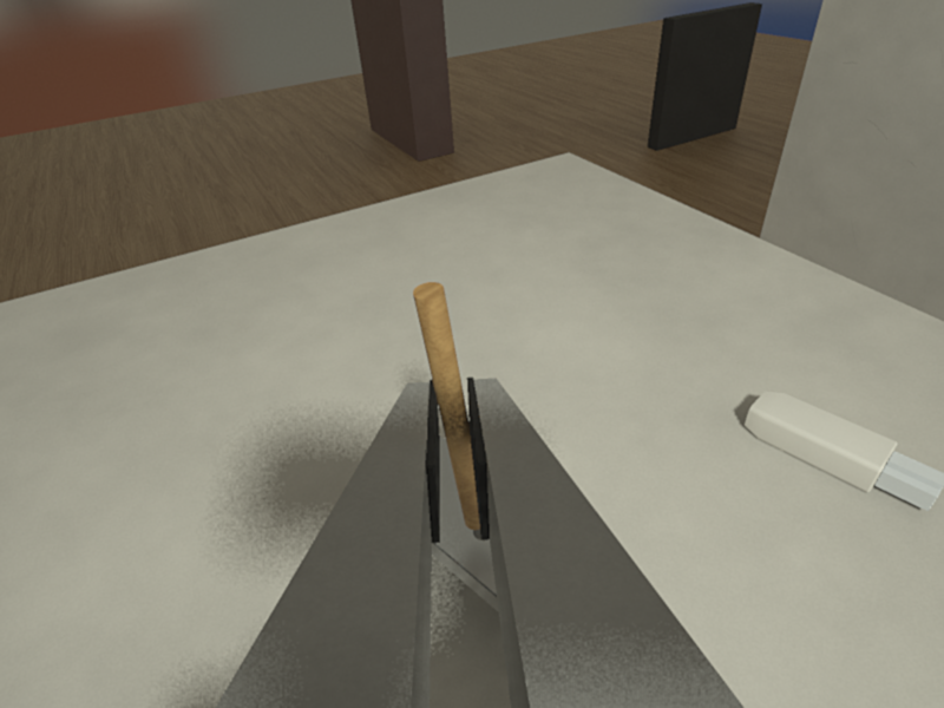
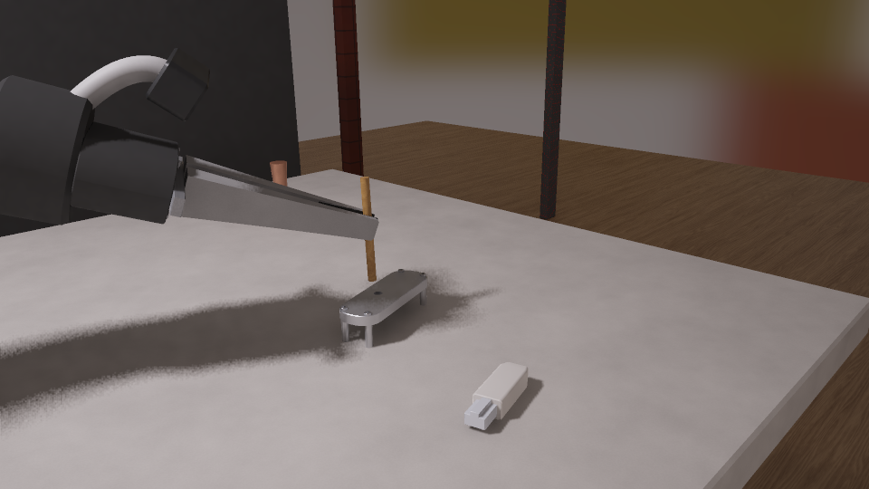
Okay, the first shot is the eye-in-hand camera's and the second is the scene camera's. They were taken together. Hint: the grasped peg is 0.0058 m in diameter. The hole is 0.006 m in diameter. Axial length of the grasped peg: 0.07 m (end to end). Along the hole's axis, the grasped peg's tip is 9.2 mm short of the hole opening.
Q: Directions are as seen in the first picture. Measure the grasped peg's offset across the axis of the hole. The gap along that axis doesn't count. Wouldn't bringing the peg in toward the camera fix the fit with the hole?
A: No
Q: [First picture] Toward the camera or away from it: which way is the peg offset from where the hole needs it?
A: Toward
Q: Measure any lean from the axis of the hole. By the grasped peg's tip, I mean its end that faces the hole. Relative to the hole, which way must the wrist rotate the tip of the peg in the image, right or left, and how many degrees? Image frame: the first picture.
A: Left, 4 degrees
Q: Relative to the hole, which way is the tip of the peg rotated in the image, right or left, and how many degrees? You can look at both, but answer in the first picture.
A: Right, 4 degrees
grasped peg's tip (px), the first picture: (475, 520)
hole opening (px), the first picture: (483, 531)
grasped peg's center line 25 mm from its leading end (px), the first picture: (462, 455)
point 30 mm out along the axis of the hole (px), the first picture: (478, 455)
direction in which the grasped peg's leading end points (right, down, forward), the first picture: [0.13, 0.77, 0.62]
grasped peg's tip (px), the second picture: (372, 280)
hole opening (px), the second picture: (378, 293)
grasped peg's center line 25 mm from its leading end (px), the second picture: (369, 244)
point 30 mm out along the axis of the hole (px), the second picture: (376, 251)
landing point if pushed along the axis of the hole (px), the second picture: (372, 292)
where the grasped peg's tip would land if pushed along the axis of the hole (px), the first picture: (477, 541)
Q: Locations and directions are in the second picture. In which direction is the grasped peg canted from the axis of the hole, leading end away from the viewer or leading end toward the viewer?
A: toward
